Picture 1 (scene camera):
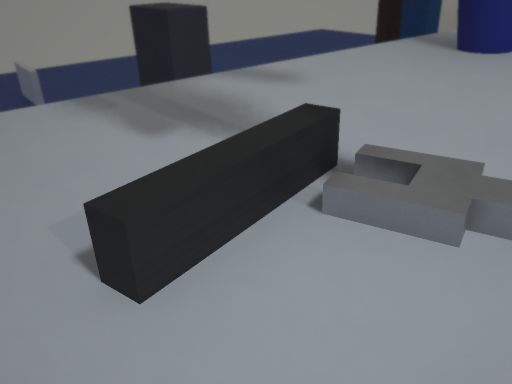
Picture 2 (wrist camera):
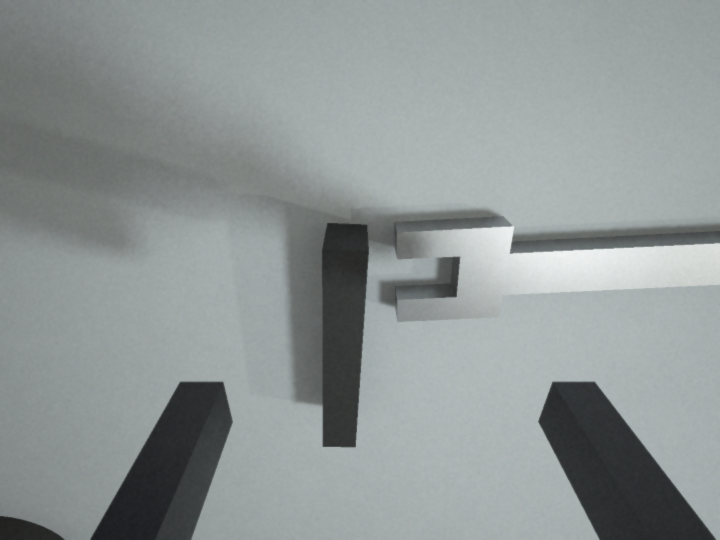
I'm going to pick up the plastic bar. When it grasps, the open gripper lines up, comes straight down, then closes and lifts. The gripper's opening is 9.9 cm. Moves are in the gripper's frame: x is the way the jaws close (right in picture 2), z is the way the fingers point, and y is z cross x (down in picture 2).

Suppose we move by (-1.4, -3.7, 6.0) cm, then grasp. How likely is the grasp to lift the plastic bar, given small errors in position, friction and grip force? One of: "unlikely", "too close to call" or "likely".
too close to call
